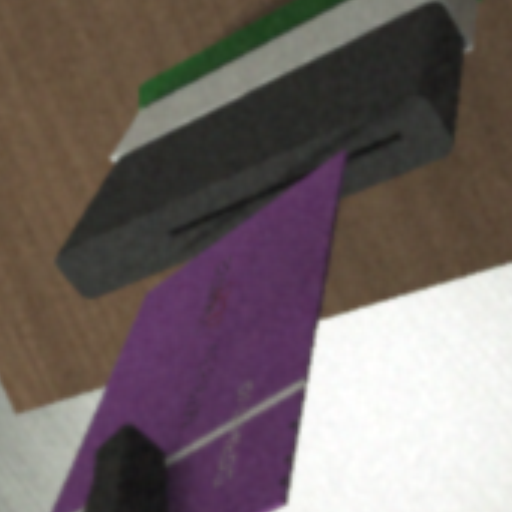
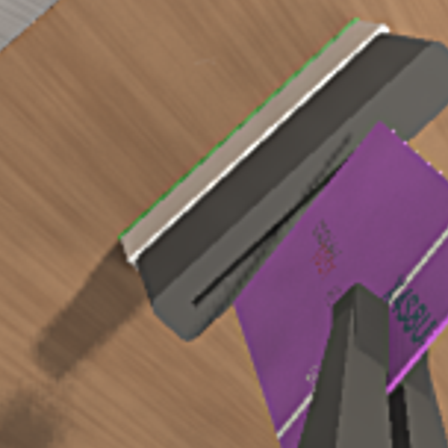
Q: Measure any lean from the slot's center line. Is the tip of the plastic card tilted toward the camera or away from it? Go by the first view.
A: away
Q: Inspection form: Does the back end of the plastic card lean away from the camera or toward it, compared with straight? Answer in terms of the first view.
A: The back end leans 5° toward the camera.
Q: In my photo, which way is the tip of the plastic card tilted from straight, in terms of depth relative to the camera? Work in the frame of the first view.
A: Away from the camera
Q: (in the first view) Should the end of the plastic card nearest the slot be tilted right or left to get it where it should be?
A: right
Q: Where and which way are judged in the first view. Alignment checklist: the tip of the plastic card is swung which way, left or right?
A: left
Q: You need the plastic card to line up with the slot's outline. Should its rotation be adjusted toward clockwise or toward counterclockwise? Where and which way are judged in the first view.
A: It should be adjusted toward clockwise.
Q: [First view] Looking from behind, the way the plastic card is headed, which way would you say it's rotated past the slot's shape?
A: Counterclockwise.
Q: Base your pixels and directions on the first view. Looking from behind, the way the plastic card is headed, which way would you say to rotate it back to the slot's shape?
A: Clockwise.
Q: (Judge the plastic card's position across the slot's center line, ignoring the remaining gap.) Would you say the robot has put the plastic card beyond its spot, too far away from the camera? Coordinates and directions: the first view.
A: Yes
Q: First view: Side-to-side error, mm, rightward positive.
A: -4.1 mm
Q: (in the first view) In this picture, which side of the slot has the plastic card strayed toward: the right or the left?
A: It has strayed toward the left.
